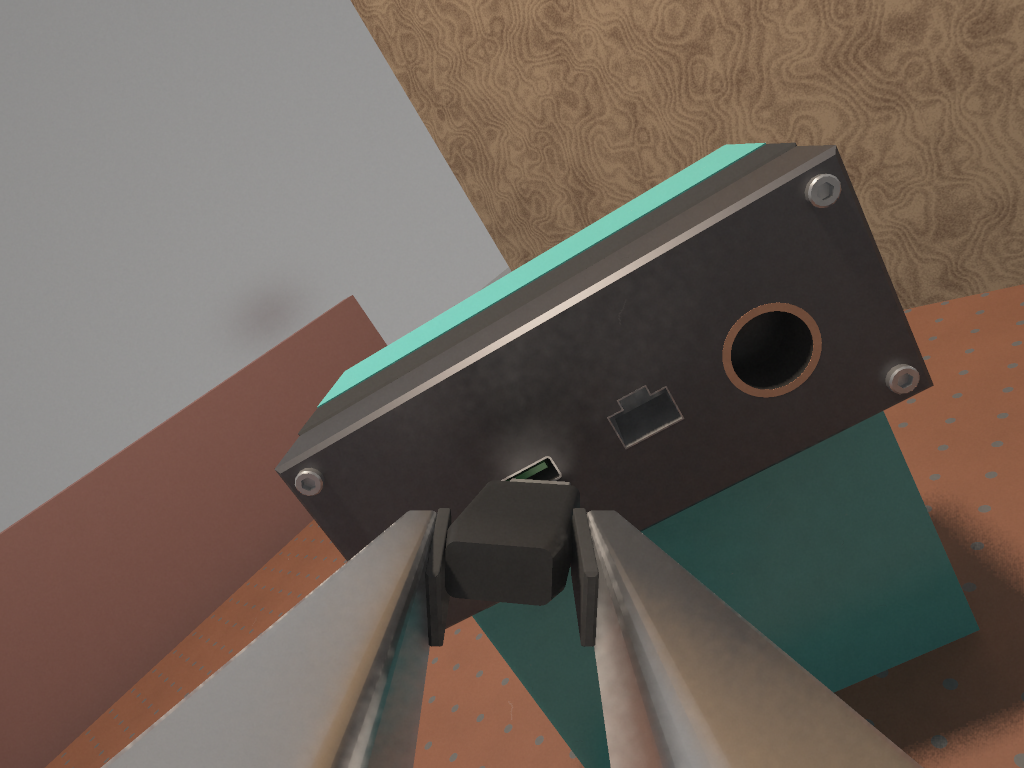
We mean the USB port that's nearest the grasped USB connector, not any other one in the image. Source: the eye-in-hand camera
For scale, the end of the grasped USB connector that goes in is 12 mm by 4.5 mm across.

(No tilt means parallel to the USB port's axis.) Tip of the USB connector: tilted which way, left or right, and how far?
8.8° to the right
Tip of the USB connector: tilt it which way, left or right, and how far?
8.8° to the left
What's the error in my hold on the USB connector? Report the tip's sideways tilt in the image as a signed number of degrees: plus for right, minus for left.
8.8°
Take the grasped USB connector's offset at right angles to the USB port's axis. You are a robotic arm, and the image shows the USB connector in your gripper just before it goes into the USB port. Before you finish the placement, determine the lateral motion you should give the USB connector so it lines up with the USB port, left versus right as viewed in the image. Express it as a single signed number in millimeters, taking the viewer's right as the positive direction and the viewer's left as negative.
-2.4 mm
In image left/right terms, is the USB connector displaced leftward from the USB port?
No
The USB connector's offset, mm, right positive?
2.4 mm
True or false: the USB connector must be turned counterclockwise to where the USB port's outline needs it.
True
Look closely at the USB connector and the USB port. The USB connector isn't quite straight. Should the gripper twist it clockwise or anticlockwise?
anticlockwise
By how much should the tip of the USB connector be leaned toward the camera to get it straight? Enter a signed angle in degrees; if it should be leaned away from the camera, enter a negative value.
14.6°
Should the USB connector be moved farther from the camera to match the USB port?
No
